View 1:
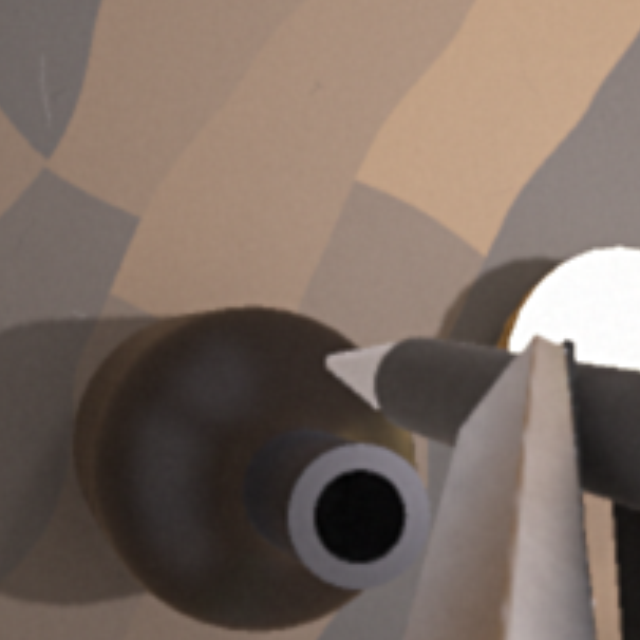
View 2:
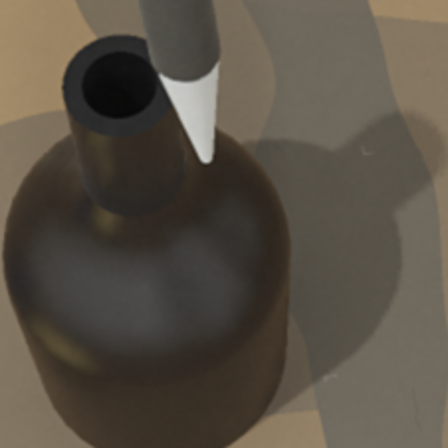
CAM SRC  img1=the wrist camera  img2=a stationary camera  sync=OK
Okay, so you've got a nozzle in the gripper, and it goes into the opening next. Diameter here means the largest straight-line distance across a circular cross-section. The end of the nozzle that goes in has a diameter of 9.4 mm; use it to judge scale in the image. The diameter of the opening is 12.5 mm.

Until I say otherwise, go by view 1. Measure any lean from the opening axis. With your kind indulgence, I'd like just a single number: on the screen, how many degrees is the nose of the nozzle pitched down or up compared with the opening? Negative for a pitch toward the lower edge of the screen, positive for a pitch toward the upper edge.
+3°
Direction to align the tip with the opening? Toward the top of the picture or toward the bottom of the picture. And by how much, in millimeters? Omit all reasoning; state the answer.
20.1 mm down
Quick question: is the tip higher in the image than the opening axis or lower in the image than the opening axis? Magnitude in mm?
20.1 mm higher
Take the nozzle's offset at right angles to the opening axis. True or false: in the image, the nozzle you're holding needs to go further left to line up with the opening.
False
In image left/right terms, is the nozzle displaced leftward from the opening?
Yes
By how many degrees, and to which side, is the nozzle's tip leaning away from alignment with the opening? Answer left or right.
2 degrees, left
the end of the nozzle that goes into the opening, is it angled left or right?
left
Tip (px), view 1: x=333, y=362
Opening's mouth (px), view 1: x=360, y=516
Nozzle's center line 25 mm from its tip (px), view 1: x=395, y=378
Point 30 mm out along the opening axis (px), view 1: x=432, y=548
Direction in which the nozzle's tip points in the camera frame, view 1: [-0.43, 0.07, 0.90]
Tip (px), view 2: x=206, y=157
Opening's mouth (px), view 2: x=119, y=84
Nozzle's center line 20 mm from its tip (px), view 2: x=194, y=96
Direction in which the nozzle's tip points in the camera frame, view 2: [0.10, 0.47, 0.88]
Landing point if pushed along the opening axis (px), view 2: x=207, y=164
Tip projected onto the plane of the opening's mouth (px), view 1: x=327, y=362
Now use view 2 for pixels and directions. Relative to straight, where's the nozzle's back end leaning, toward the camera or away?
It's leaning away from the camera.
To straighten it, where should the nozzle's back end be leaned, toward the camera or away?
It should be leaned toward the camera.
